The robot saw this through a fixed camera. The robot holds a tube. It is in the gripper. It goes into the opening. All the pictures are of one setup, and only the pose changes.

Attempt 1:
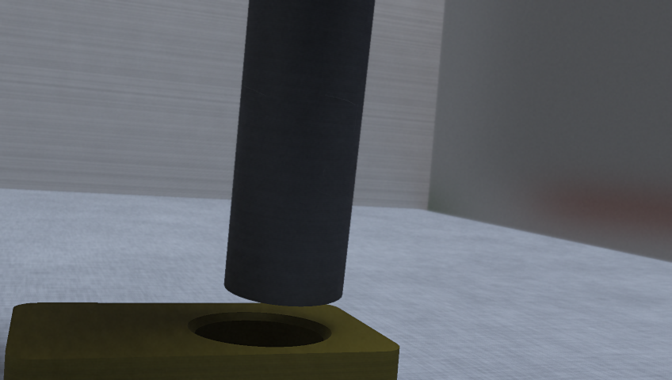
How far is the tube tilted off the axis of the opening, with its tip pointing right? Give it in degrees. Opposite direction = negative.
-1
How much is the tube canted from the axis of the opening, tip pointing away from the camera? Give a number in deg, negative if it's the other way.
5
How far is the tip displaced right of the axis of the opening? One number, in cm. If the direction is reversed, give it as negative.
0.53
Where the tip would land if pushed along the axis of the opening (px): (280, 326)

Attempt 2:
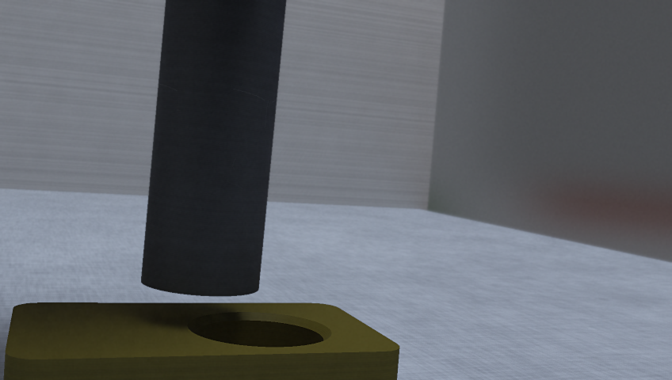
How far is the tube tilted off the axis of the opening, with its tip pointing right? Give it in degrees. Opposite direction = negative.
-1
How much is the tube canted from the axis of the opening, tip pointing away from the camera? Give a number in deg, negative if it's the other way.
0
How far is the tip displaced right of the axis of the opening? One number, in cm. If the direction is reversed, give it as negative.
-1.63
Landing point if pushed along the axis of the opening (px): (198, 317)

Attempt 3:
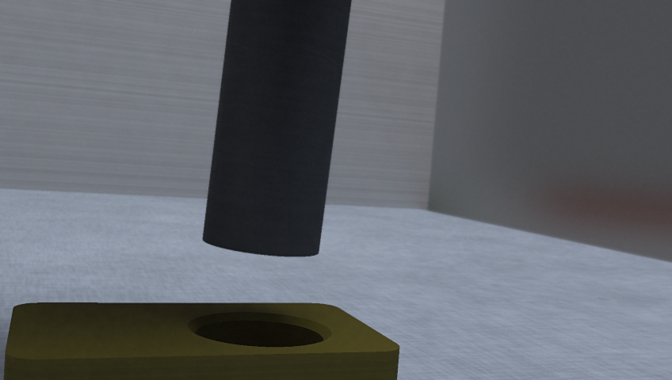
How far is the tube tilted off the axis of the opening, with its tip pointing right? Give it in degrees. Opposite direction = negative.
-3
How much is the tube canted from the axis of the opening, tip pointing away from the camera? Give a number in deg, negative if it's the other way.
1
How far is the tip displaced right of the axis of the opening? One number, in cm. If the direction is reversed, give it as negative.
-0.14
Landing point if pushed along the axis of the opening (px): (255, 321)

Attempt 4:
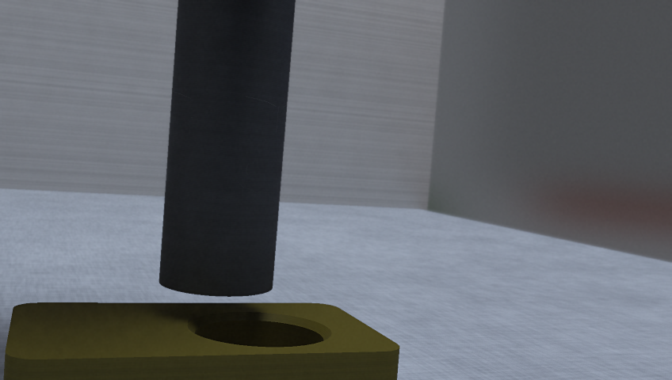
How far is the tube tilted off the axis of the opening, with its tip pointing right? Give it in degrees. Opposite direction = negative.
0
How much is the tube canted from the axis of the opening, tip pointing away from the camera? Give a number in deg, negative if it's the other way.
1
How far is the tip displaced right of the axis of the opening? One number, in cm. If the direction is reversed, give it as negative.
-1.25
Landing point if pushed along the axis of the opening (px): (214, 312)

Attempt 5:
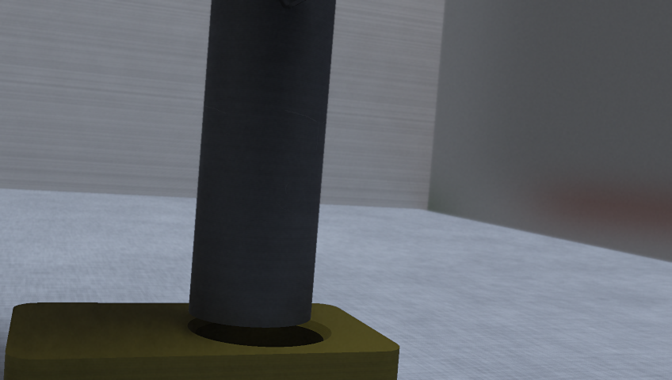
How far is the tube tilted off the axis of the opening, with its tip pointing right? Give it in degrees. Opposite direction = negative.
0
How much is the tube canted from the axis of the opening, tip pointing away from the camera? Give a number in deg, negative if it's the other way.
-1
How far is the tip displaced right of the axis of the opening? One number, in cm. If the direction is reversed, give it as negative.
-0.29
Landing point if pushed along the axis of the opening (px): (249, 329)

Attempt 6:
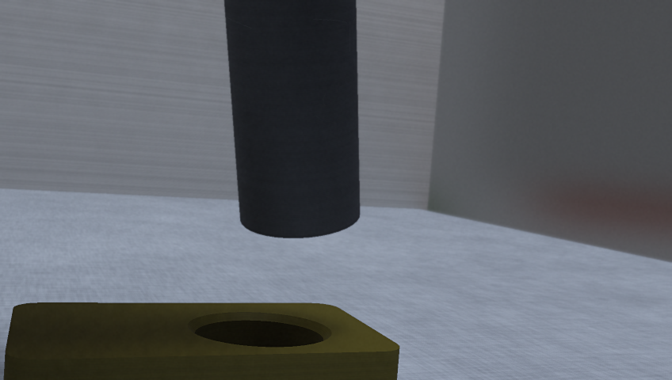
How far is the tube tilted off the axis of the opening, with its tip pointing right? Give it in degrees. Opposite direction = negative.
7
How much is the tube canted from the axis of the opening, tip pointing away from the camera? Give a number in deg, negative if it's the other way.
16
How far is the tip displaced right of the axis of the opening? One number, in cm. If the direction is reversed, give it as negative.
0.82
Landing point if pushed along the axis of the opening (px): (291, 328)
